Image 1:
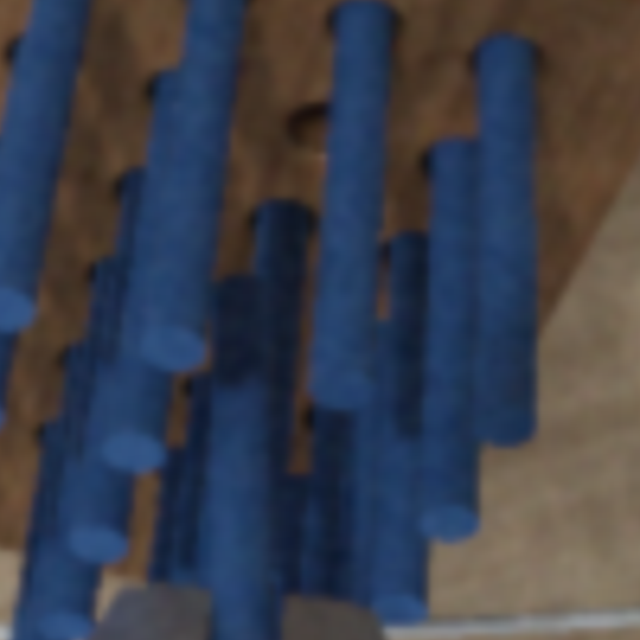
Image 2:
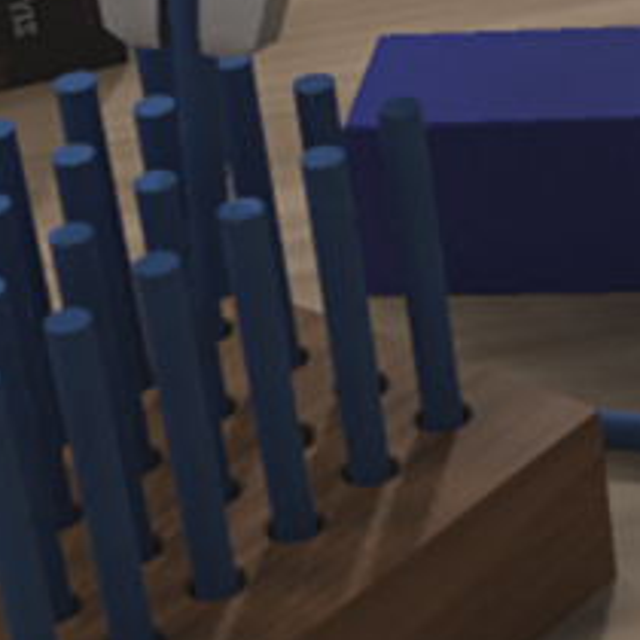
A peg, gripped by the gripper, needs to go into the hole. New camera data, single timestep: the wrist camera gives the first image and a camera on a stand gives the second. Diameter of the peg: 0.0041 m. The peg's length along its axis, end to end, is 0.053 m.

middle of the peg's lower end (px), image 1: [240, 292]
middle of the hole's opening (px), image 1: [322, 130]
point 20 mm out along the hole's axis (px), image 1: [306, 327]
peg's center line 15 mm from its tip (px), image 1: [241, 456]
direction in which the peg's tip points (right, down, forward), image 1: [0.02, -0.75, 0.66]
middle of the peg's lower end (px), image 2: [216, 289]
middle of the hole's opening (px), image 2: [287, 438]
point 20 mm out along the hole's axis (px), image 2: [258, 263]
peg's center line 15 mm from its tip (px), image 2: [204, 153]
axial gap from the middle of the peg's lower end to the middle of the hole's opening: 17 mm
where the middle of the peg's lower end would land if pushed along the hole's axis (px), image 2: [242, 433]
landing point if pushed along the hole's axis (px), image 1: [257, 131]

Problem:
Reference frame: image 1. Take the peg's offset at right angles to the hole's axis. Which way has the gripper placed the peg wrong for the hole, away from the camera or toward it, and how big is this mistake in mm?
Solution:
Away from the camera, 1 mm.

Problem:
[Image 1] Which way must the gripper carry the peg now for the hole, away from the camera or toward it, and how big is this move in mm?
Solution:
Toward the camera, 1 mm.

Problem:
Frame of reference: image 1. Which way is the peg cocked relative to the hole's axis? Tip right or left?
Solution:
left

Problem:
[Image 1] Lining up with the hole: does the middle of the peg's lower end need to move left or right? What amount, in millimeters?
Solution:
5 mm right

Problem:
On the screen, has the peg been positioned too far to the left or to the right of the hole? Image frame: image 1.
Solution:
It has been positioned too far to the left.
